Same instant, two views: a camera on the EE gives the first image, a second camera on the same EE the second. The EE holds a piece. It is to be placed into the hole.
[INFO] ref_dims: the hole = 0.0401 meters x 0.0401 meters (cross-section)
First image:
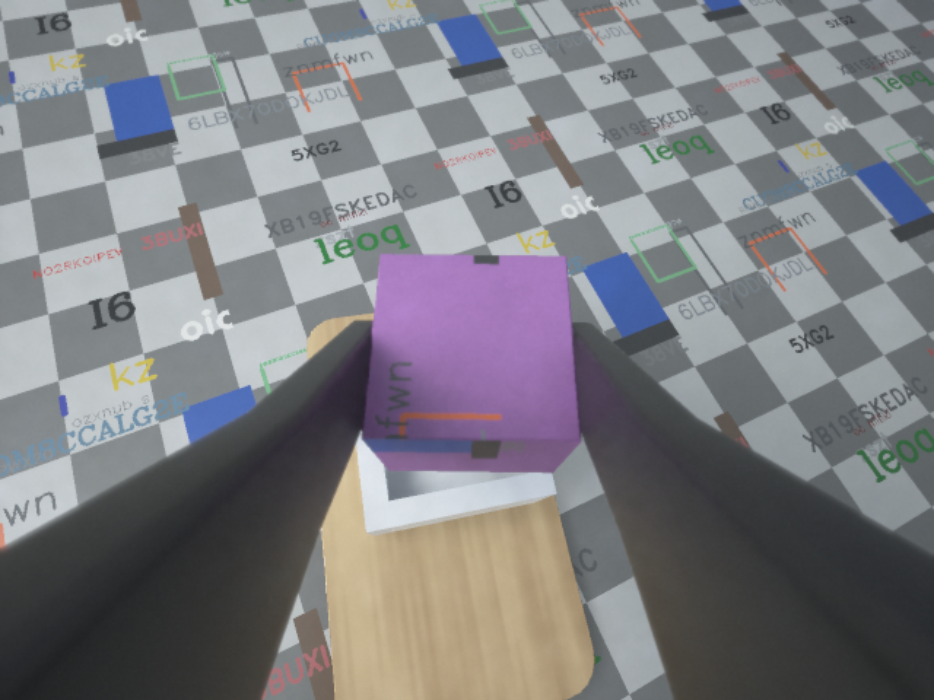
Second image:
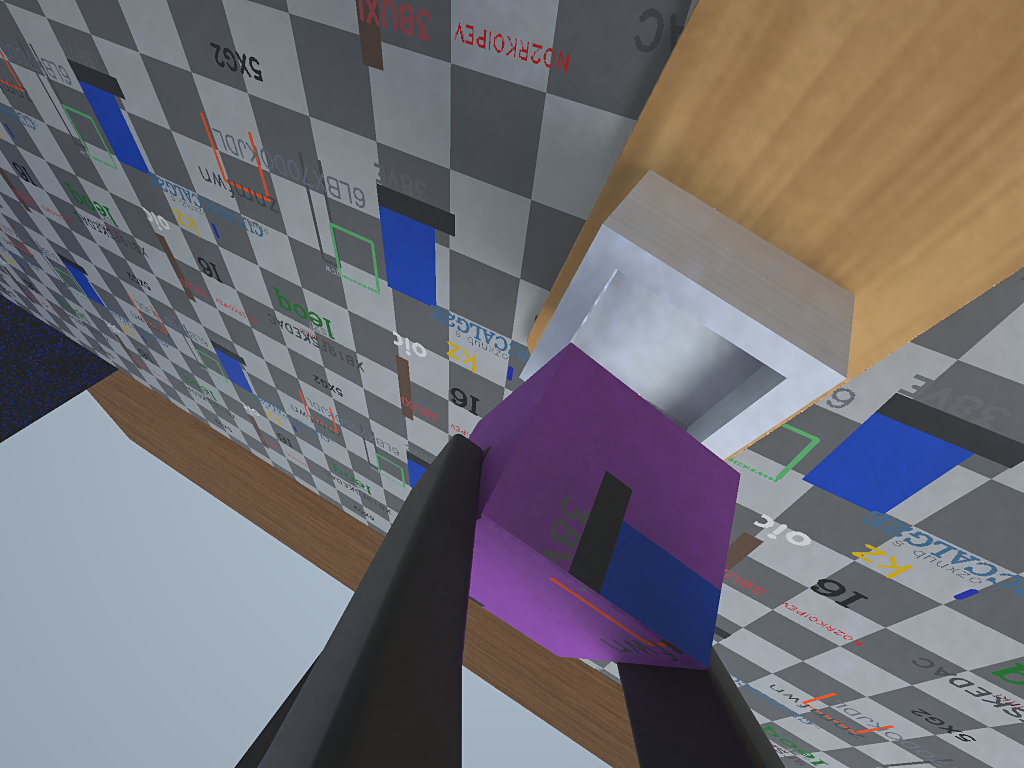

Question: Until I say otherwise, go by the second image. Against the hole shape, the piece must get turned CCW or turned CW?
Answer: CCW

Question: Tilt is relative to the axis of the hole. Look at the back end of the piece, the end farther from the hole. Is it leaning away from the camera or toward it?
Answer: Away

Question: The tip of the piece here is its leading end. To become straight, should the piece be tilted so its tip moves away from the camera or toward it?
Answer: It should be tilted so its tip moves away from the camera.

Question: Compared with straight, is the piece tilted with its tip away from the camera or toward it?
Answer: It's tilted with its tip toward the camera.

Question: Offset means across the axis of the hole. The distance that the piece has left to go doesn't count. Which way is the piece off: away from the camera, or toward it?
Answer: toward

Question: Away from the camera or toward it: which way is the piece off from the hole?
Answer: toward

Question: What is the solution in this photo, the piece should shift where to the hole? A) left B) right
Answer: B

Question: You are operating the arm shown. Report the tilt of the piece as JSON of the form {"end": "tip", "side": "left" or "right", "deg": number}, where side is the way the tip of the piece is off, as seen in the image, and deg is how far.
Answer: {"end": "tip", "side": "left", "deg": 5}

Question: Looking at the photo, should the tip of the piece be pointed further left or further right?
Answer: It should be pointed further right.

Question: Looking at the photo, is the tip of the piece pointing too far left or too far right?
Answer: It's pointing too far left.
